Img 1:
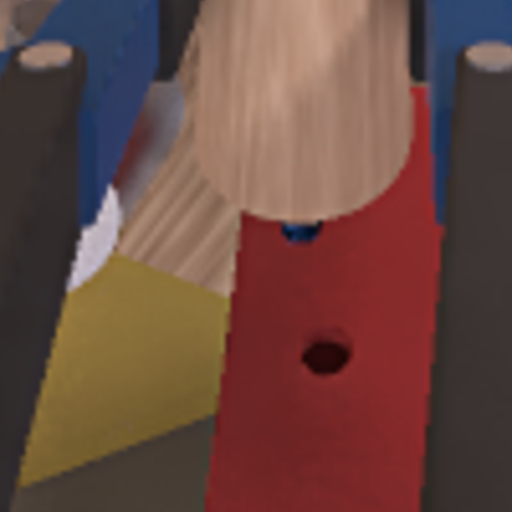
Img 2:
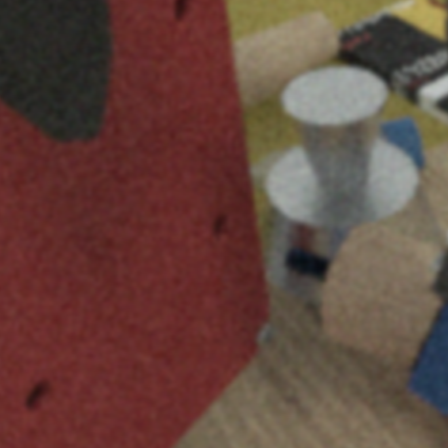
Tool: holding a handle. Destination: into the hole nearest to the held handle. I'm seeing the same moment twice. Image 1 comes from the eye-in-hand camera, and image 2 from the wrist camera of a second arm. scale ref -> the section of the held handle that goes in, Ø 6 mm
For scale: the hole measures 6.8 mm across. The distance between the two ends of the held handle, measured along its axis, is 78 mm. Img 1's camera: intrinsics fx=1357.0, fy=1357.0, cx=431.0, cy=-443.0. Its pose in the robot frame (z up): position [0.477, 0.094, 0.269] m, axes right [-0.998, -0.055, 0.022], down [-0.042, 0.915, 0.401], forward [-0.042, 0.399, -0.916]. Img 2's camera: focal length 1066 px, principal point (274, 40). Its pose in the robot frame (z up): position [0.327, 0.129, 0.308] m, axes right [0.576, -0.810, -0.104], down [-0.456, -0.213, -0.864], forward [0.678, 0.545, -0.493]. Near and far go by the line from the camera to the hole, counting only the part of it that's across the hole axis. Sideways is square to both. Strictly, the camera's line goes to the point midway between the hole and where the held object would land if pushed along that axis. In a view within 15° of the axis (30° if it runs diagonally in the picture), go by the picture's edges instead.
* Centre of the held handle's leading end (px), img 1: (301, 227)
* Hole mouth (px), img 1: (325, 350)
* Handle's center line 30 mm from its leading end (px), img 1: (304, 67)
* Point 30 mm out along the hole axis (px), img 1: (331, 196)
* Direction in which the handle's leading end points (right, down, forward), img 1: [-0.06, 0.91, 0.42]
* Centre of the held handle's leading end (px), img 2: (290, 256)
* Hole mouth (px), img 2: (222, 226)
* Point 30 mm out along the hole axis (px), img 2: (322, 266)
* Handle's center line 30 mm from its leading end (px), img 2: (396, 296)
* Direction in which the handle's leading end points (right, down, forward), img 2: [-0.81, -0.19, 0.56]
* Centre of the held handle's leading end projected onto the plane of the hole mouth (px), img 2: (234, 235)
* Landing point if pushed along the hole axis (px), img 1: (299, 312)

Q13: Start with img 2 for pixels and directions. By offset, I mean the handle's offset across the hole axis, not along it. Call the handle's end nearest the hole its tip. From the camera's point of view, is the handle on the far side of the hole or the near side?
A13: The far side
